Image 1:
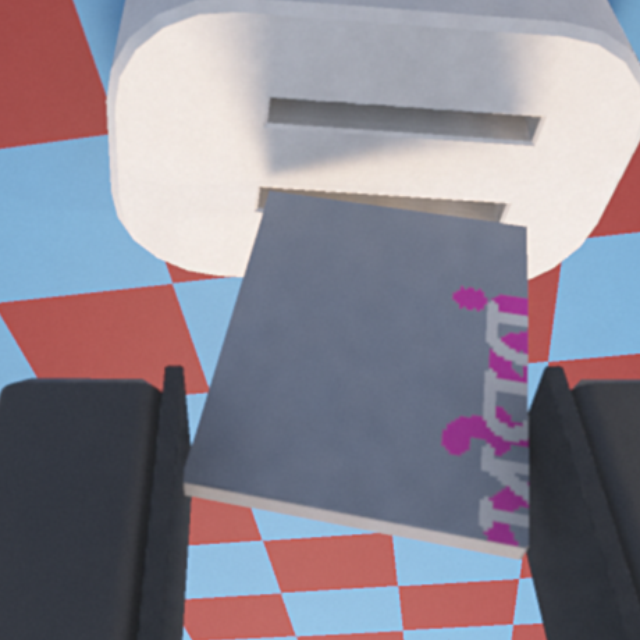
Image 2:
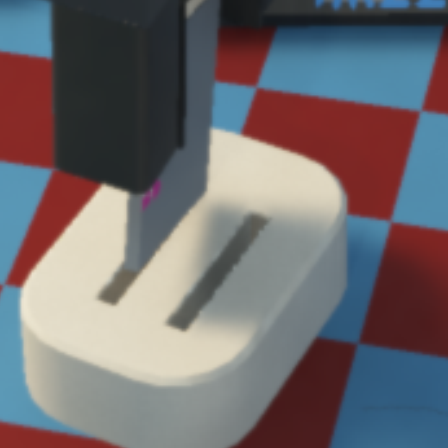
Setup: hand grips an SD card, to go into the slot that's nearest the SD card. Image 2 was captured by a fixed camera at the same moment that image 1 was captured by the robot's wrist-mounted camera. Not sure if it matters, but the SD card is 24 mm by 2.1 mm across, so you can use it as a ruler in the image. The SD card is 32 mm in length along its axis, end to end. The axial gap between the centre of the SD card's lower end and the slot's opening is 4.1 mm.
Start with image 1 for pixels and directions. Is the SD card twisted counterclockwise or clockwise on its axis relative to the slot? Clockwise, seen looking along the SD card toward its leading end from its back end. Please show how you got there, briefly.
Across its leading end, its midline runs from (269, 197) to (524, 233)
Matched to the slot, that would run from (270, 189) to (522, 240)
So it's rolled about 5° counterclockwise
=> counterclockwise
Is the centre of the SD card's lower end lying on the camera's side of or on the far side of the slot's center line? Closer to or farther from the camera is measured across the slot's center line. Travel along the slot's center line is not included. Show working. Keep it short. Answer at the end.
Image 1: leading end at (394, 215), slot at (382, 207)
Image 2: leading end at (166, 229), slot at (150, 245)
Let g be the gap along the axis, d the offset away from image 1's camera, and s the offset to the right in image 1
s ≈ 1.1 mm
In image 1 it looks 0.9 mm out along the axis: 0.68 g + 0.73 d - 0.01 s = 0.9
In image 2 it looks 2.3 mm across the axis (right is positive): -0.97 d - 0.23 s = 2.3
Solving: g = 4.2 mm, d = -2.6 mm
=> camera's side
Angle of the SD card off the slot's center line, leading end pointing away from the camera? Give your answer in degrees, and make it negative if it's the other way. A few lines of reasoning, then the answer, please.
If it were straight, the SD card would be seen about 44° from end-on
It's seen about 42° from end-on
Its back end leans 44 - 42 = 2° towards the camera, so its leading end points away from the camera
=> 2
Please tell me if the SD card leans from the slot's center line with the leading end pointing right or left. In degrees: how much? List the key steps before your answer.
Leading end at (394, 215)
30 mm back along its center line: (352, 495)
If it were straight, that would be at (438, 505)
The difference has a component of 83.7 px left
At about 14.23 px/mm, that's 83.7 / 14.23 = 5.9 mm
Its back end leans asin(5.9 / 30) = 11° that way, so its leading end points right
=> 11° right
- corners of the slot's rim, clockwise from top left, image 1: (259, 188), (507, 205), (499, 225), (257, 210)
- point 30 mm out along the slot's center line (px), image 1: (418, 474)
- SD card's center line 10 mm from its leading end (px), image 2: (170, 164)
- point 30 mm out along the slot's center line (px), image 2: (142, 71)
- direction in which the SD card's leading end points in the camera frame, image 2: [-0.04, 0.95, 0.31]
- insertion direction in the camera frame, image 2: [0.06, 0.88, 0.47]
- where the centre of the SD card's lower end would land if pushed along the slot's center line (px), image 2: (167, 252)
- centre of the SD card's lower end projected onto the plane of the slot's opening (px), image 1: (390, 186)
